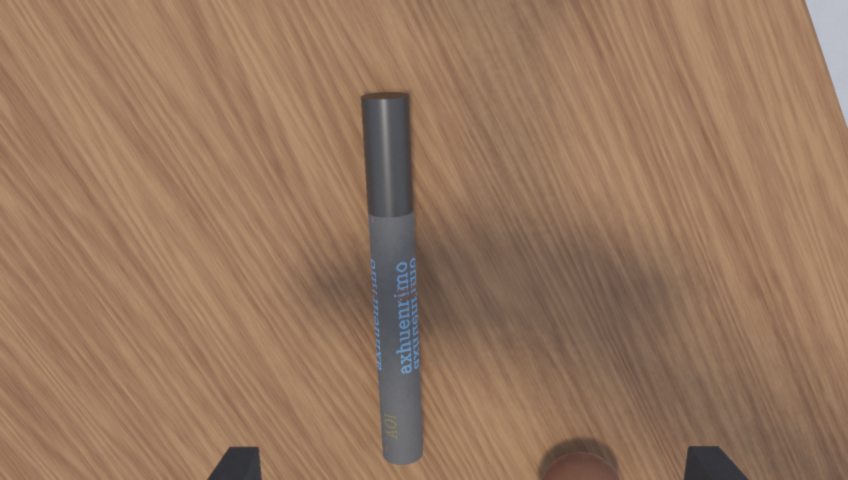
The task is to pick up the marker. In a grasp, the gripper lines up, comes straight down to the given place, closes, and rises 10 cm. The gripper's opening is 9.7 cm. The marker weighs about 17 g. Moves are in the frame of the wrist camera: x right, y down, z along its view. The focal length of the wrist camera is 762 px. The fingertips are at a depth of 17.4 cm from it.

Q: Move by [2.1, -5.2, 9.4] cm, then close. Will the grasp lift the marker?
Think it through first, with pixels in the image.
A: Open fingertips: [378, 240] and [654, 240]
Their height above the table: 1.0 cm
Way in: a finger hits the marker at [377, 230].
Answer: No
